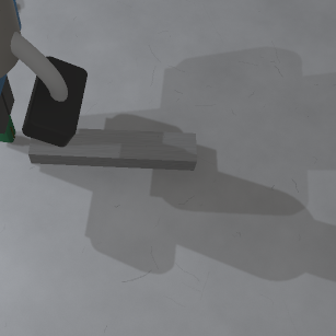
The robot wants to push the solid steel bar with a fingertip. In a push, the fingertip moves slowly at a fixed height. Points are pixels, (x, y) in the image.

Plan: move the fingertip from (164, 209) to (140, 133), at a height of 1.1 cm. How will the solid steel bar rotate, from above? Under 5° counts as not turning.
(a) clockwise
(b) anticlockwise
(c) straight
b
